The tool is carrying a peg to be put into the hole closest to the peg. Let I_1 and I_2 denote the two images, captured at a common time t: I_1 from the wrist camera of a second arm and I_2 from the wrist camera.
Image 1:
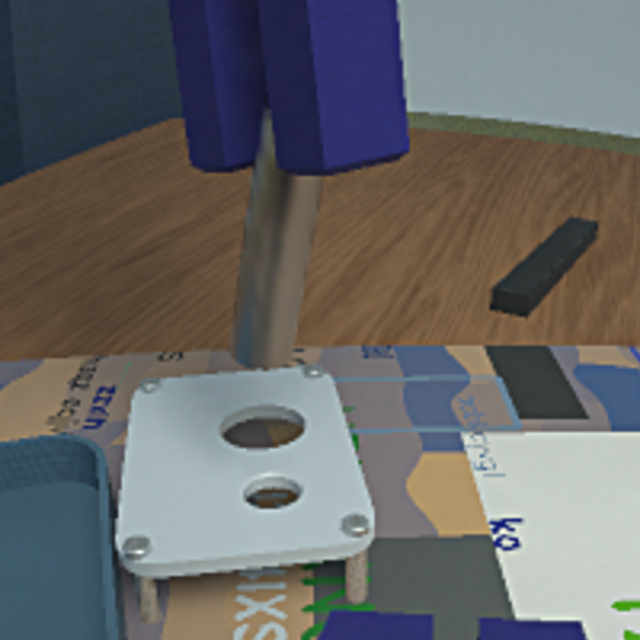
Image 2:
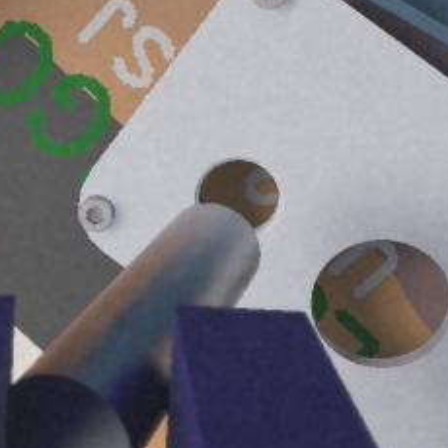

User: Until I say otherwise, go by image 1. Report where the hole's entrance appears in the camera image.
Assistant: (271, 490)
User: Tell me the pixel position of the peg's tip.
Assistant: (260, 351)
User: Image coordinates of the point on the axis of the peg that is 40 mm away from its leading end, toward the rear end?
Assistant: (287, 182)
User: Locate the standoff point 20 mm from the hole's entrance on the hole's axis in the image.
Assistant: (267, 420)
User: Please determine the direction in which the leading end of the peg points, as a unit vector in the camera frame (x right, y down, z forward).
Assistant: [-0.23, 0.72, 0.66]
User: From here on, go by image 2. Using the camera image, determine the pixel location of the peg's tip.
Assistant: (211, 250)
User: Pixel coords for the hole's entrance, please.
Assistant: (238, 199)
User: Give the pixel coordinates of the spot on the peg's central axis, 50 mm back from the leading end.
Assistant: (82, 414)
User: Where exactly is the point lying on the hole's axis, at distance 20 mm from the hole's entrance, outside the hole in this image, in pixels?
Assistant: (237, 233)
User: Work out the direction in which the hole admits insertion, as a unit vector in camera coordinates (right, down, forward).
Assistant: [0.19, -0.23, 0.95]
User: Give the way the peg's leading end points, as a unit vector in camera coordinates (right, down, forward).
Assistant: [0.41, -0.25, 0.88]
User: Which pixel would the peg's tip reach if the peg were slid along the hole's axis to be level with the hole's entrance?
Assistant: (219, 179)
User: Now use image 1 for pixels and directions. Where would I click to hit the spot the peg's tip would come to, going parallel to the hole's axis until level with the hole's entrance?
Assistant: (270, 502)
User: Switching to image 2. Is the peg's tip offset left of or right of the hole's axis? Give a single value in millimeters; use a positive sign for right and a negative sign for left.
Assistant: -3.7
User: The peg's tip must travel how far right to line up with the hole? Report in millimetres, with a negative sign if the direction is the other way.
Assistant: 3.7
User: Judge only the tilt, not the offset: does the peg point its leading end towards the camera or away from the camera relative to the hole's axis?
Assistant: towards
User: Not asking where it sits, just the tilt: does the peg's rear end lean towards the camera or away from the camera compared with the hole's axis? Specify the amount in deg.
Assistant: away, 2.4°
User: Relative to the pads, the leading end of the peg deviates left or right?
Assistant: right
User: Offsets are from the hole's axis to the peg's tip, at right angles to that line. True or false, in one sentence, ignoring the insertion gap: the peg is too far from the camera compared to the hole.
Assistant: False, it is not too far from the camera.
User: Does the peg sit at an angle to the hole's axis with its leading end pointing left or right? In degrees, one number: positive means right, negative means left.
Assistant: 12.8
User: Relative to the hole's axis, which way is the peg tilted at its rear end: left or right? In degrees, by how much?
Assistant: left, 12.8°
